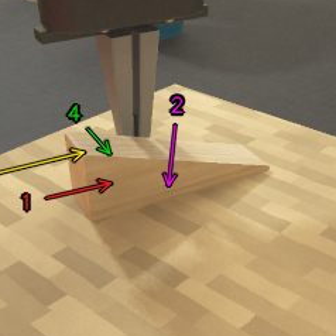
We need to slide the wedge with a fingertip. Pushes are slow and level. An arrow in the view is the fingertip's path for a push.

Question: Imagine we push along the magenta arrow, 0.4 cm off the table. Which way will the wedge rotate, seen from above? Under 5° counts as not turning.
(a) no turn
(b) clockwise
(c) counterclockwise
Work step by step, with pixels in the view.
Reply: The push goes from (175, 124) to (168, 185).
In the view, it goes mostly down.
The center of mass is at (147, 168). Projected to the push's height, it's at (148, 181).
The push's line passes right of the center of mass.
Pushing down, right of the center of mass, turns it clockwise.
Answer: b
